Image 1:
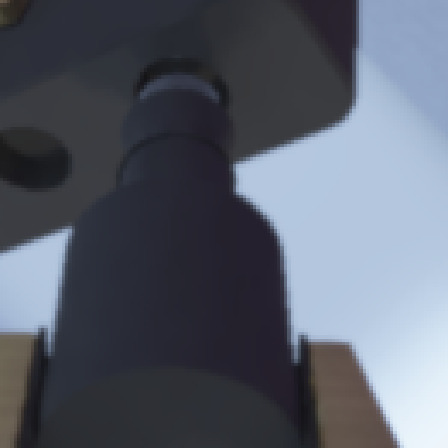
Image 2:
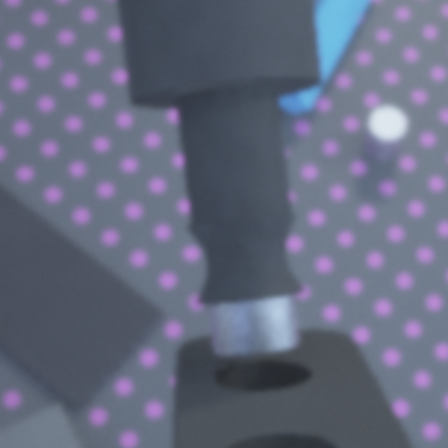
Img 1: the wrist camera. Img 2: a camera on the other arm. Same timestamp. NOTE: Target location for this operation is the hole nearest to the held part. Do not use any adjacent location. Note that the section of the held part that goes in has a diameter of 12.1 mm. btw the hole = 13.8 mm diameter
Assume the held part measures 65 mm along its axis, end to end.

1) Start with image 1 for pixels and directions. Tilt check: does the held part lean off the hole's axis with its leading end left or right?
left

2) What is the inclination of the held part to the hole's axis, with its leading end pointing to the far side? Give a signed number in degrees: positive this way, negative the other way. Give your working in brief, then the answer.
Leading end at (178, 108)
50 mm back along its center line: (171, 354)
If it were straight, that would be at (119, 398)
The difference has a component of 46.5 px to the near side
At about 5.42 px/mm, that's 46.5 / 5.42 = 8.6 mm
Its tail end leans asin(8.6 / 50) = 10° that way, so its leading end points to the far side
So: +10

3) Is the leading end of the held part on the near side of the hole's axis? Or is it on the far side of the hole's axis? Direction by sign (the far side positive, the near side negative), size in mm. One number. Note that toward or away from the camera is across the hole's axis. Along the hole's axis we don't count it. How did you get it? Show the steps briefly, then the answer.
Image 1: leading end at (178, 108), hole at (182, 95)
Image 2: leading end at (257, 349), hole at (261, 374)
Let g be the gap along the axis, d the offset away from image 1's camera, and s the offset to the right in image 1
s ≈ -0.1 mm
In image 1 it looks 2.0 mm out along the axis: 0.66 g + 0.75 d = 2.0
In image 2 it looks 3.6 mm out along the axis: 0.95 g - 0.2 d + 0.24 s = 3.6
Solving: g = 3.7 mm, d = -0.6 mm
So: -0.6
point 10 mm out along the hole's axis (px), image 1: (172, 141)
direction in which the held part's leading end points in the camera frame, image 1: [0.01, -0.52, 0.86]
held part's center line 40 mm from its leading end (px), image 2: (222, 58)
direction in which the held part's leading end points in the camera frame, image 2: [0.11, 0.98, 0.14]
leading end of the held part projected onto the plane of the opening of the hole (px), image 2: (258, 374)
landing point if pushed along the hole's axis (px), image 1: (182, 91)
